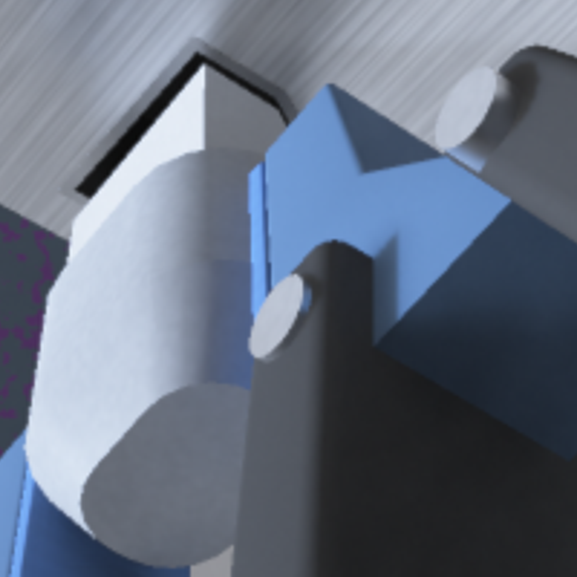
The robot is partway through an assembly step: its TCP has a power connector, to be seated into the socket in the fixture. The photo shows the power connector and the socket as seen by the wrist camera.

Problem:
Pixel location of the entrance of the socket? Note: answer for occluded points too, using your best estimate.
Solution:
[197, 159]
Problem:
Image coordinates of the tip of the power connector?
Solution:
[198, 178]
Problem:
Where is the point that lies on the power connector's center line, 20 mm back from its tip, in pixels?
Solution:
[194, 347]
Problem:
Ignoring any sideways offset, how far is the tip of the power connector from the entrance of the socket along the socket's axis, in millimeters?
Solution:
3.1 mm
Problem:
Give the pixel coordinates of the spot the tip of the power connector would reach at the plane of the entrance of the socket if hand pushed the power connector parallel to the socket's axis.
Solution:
[203, 152]
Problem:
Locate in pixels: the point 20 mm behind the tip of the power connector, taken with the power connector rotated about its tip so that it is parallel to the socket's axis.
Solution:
[163, 379]
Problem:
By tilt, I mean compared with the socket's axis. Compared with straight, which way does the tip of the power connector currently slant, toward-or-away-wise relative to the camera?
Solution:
Away from the camera
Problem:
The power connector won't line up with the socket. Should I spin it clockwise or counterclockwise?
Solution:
Spin it 2° counterclockwise.
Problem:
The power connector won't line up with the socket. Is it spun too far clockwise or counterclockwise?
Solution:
It's spun 2° too far clockwise.
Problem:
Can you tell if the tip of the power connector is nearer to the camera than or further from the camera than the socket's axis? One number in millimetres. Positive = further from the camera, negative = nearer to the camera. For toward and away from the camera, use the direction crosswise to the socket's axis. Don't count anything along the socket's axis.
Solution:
-0.8
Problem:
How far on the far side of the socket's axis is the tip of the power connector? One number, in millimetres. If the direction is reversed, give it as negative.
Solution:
-0.8
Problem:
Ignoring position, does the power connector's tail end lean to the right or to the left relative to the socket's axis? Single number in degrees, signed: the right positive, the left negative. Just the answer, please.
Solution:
5
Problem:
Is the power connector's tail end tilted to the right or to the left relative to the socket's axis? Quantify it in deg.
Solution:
5 degrees right
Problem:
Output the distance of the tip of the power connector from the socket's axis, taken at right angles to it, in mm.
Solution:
0.9
